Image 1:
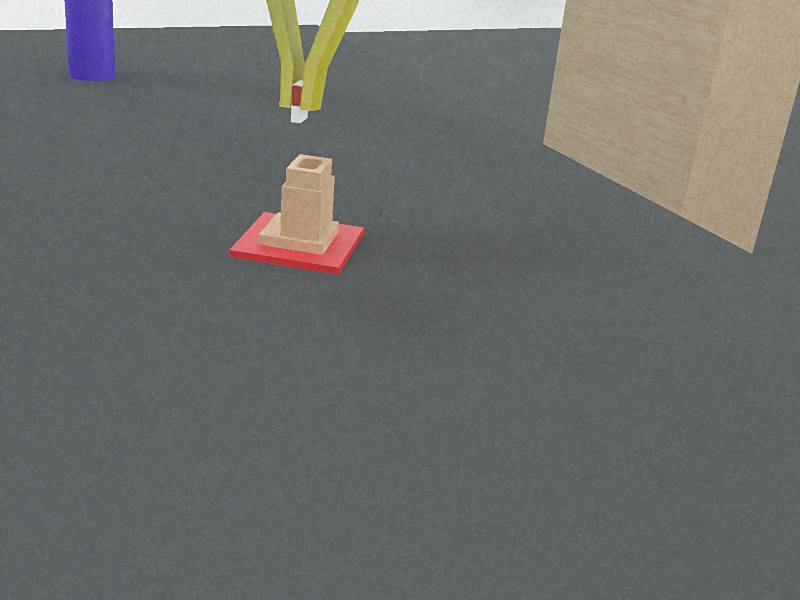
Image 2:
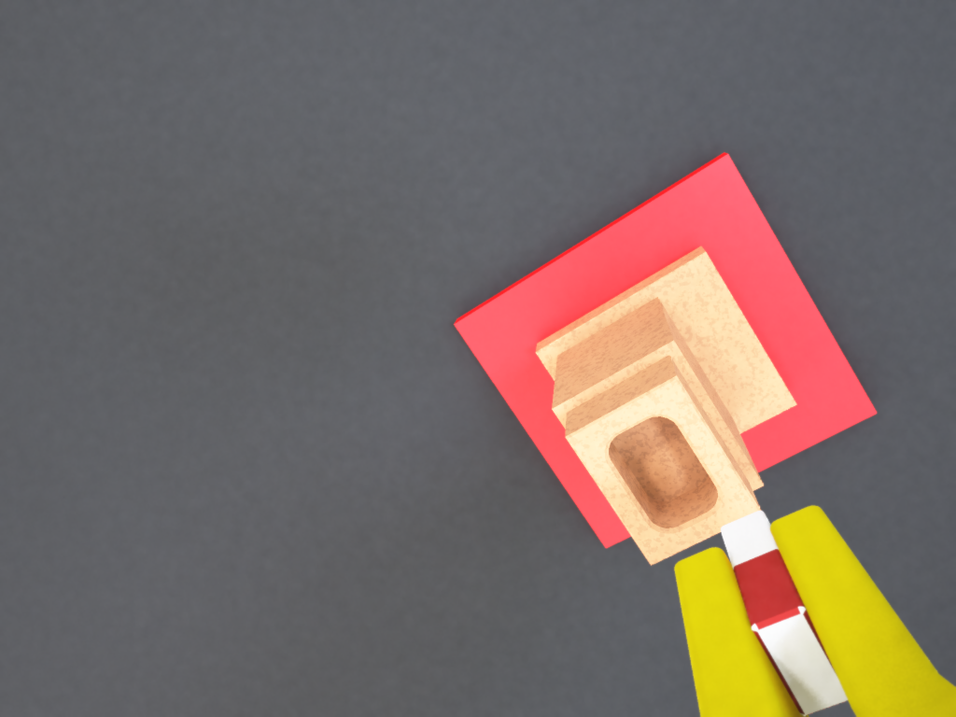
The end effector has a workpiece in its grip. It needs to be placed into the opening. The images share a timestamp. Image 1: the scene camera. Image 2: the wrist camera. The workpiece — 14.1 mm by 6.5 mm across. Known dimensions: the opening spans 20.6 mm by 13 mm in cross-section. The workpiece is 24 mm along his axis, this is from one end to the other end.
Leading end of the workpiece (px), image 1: x=299, y=120
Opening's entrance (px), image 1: x=309, y=163
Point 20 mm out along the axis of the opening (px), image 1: x=310, y=132
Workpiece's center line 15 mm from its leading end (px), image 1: x=300, y=96
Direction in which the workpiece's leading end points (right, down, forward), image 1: [-0.09, 0.89, 0.46]
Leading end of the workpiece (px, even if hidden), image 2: x=761, y=555
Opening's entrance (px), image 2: x=663, y=475
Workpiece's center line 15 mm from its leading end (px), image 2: x=786, y=619
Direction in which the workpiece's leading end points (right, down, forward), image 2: [0.13, -0.30, 0.94]
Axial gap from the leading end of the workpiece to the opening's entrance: 25.2 mm
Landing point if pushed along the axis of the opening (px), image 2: x=731, y=478
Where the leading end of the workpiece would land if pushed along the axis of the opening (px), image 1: x=297, y=158

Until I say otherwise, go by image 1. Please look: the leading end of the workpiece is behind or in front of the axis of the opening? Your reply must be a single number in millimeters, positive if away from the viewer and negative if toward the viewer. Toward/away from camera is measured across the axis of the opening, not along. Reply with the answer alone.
8.6

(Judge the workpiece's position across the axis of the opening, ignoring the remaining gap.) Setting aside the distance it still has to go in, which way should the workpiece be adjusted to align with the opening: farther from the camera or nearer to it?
Nearer

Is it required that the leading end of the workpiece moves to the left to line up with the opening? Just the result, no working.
No

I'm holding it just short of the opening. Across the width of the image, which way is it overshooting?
To the left.

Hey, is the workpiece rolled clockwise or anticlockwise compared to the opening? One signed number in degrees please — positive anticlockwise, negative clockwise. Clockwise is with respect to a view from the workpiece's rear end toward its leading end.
-3.0

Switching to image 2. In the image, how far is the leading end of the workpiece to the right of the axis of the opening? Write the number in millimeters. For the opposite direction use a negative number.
10.9

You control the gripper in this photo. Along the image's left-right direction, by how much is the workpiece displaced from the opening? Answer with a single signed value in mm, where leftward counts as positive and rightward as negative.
-10.9 mm
